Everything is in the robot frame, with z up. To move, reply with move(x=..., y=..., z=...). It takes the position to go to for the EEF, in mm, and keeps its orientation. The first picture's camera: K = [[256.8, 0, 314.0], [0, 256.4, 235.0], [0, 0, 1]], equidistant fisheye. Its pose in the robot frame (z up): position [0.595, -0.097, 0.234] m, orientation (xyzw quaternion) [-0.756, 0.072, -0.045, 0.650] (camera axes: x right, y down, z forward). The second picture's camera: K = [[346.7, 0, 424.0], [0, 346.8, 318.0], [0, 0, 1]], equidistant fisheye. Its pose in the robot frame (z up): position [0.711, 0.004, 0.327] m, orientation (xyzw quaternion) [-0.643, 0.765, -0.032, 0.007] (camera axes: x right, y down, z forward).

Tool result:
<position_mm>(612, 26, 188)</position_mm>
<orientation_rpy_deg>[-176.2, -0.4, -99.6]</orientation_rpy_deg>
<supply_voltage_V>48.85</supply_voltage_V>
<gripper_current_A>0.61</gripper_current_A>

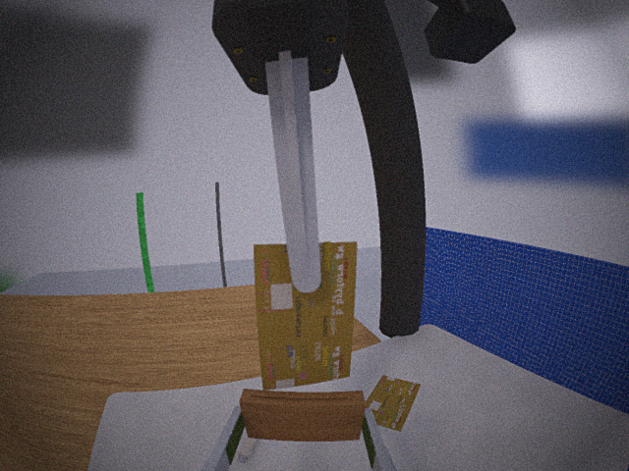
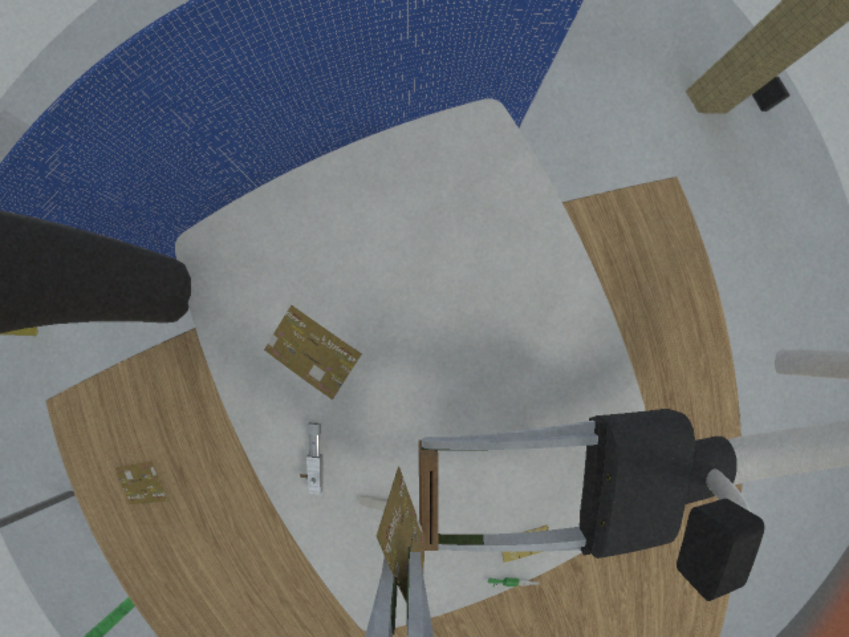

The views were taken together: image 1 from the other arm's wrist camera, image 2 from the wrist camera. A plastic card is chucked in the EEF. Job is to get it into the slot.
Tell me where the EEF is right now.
(612, 26, 188)

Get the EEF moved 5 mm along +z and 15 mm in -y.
move(x=612, y=11, z=193)

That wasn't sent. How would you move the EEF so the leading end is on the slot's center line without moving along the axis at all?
move(x=605, y=15, z=188)
